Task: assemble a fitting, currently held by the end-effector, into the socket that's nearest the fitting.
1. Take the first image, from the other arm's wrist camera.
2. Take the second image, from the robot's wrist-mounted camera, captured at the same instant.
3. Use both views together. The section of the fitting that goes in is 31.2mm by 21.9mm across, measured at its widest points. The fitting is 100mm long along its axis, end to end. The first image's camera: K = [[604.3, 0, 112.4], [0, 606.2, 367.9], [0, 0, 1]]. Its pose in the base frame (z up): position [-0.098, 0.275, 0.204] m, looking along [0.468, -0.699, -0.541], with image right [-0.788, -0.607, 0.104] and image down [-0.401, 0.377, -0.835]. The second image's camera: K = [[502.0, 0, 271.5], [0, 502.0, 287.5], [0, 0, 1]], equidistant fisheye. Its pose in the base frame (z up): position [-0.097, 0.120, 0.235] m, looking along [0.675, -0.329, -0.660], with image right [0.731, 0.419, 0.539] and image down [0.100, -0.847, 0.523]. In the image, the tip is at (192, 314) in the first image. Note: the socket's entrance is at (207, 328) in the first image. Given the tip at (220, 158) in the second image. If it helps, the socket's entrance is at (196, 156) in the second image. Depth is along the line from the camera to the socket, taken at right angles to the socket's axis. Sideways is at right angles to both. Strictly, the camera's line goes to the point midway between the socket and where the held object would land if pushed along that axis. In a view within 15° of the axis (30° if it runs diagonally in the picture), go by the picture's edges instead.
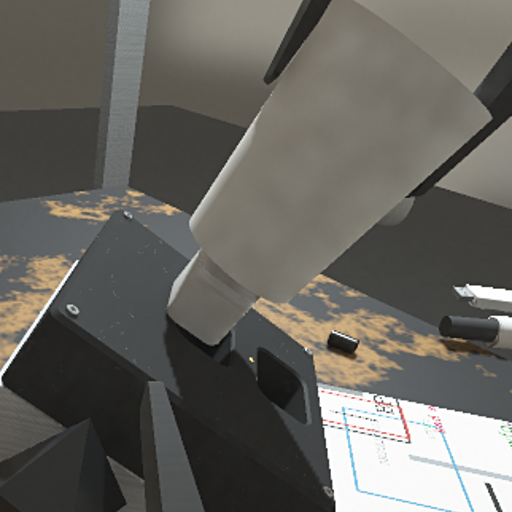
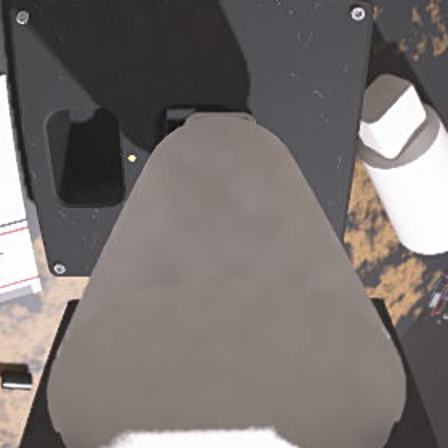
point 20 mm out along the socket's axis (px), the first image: (243, 288)
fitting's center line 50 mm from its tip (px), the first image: (288, 201)
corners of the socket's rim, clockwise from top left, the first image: (185, 290), (234, 326), (230, 370), (176, 330)
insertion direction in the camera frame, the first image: [-0.55, 0.64, 0.53]
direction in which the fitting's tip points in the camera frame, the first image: [-0.54, 0.67, 0.51]
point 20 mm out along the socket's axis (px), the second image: (192, 183)
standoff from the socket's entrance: 1.1 mm
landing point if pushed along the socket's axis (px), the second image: (220, 157)
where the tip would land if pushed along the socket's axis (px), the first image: (191, 316)
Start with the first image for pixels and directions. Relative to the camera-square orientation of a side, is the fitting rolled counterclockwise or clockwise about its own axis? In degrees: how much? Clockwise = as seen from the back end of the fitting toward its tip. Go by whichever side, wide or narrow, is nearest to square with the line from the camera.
counterclockwise, 13°
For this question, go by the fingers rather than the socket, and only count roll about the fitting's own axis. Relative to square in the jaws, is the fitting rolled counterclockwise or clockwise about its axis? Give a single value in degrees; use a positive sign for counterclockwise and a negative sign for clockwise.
0
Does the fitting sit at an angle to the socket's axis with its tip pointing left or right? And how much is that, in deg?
right, 2°
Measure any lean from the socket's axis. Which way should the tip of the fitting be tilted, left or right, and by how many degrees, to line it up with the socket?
Left, 2 degrees
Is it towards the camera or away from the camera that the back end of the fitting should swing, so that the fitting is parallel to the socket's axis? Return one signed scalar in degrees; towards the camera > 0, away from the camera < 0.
1
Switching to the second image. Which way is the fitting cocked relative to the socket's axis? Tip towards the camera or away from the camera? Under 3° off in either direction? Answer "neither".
neither
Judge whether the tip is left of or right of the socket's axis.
right
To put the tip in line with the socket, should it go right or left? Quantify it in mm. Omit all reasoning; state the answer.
left, 7.4 mm
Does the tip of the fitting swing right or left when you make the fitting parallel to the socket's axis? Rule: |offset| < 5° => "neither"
neither
